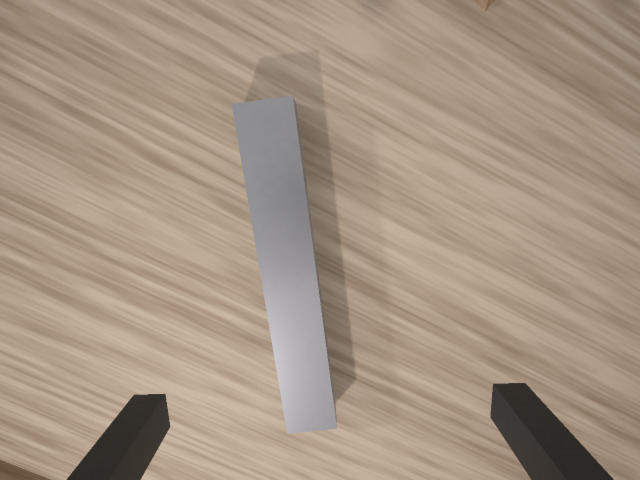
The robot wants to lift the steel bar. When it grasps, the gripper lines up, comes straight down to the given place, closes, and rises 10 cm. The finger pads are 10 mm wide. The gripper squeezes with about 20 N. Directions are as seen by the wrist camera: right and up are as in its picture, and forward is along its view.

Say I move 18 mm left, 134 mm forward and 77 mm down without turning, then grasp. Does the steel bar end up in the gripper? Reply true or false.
false

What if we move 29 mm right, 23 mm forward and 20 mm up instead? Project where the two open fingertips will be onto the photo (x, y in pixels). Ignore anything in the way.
[283, 315] and [541, 306]

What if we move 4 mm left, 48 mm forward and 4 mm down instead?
[210, 360] and [424, 353]

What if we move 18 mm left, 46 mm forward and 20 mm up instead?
[173, 303] and [389, 296]
